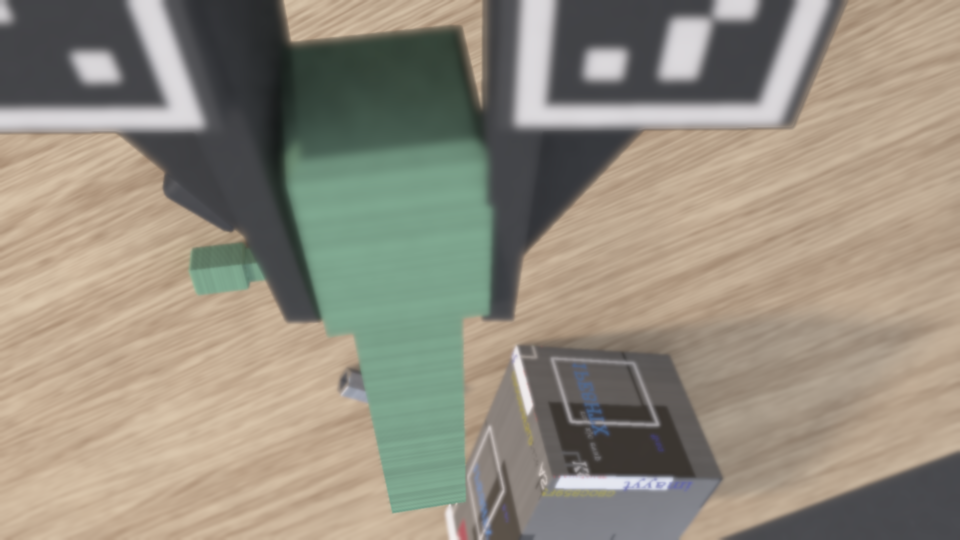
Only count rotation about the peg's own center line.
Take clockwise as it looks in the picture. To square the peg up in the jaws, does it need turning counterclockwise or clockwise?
clockwise

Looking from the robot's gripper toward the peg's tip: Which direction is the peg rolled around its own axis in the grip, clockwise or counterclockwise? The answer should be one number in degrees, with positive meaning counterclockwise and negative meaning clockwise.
8.7
